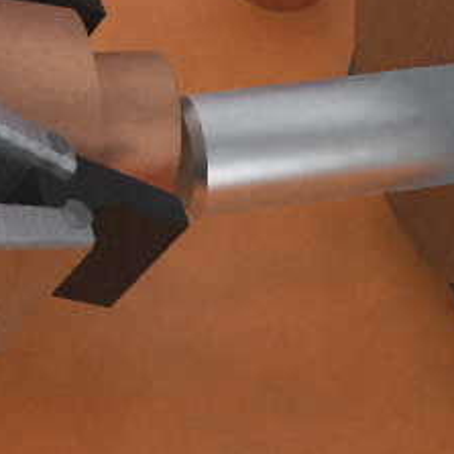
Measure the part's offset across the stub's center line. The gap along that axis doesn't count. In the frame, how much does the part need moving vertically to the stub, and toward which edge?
7.0 mm, toward the bottom edge
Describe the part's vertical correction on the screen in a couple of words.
Move it down
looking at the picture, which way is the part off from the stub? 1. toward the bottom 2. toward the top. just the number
2
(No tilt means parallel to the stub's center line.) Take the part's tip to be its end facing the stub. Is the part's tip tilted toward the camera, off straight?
No.
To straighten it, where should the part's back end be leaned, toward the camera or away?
It should be leaned away from the camera.
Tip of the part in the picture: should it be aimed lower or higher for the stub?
higher
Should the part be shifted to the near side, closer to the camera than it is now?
Yes
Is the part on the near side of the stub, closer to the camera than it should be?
No
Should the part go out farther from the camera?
No
